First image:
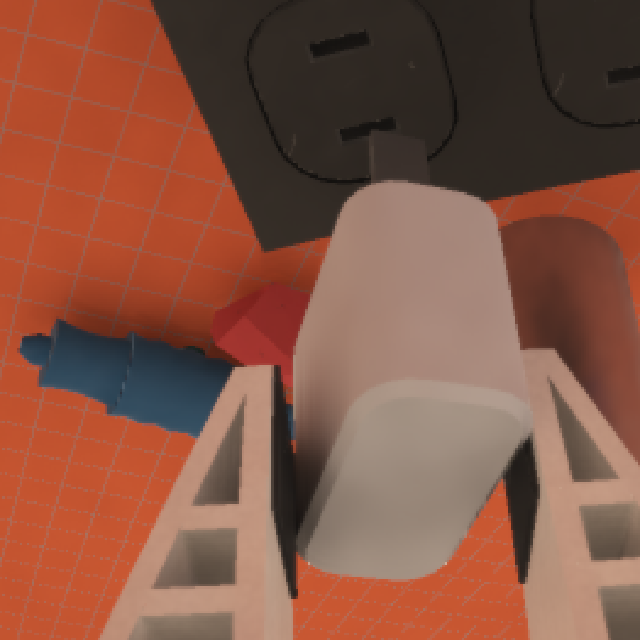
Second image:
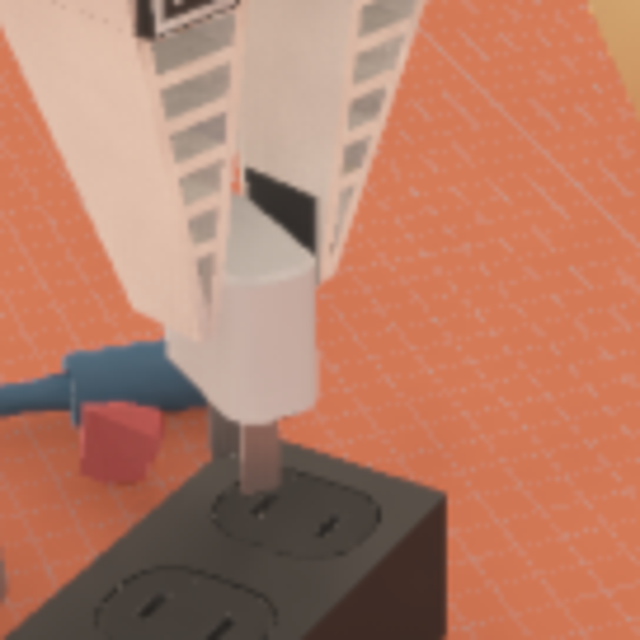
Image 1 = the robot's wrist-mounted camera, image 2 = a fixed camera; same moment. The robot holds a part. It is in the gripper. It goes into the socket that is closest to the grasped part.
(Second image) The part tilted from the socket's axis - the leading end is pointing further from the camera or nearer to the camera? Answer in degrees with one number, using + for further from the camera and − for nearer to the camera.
0

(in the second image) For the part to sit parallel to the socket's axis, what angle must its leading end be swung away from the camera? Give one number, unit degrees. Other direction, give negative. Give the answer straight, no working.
0

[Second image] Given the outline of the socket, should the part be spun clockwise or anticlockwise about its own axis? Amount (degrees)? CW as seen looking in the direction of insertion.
Anticlockwise, 30°

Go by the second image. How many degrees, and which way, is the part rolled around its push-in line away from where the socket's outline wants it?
30° clockwise.
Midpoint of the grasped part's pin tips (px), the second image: (244, 472)
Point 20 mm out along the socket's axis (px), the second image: (293, 413)
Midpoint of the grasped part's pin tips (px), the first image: (381, 179)

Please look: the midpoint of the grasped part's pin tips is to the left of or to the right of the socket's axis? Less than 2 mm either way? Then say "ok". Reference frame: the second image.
Left

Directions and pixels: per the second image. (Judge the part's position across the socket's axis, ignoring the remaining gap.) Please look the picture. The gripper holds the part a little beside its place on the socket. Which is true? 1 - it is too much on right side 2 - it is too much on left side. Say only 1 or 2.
2
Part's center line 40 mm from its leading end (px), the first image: (402, 448)
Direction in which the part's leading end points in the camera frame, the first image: [-0.08, -0.79, 0.61]
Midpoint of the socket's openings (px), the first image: (354, 89)
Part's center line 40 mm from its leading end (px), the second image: (237, 265)

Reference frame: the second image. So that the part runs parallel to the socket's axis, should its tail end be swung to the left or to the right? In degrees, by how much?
0°

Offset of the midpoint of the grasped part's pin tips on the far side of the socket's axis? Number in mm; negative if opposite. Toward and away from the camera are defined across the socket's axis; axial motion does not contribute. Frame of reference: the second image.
5

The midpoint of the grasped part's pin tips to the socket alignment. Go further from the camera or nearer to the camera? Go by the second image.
Nearer
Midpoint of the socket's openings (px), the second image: (296, 513)
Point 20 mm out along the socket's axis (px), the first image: (361, 198)

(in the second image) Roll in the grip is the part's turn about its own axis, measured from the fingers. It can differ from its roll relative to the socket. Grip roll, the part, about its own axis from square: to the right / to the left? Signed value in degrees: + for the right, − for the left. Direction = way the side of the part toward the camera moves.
-18
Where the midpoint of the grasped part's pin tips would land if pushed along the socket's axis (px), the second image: (245, 498)
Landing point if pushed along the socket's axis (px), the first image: (378, 152)

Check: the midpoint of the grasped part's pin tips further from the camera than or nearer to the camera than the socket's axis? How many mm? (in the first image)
Further, 10 mm
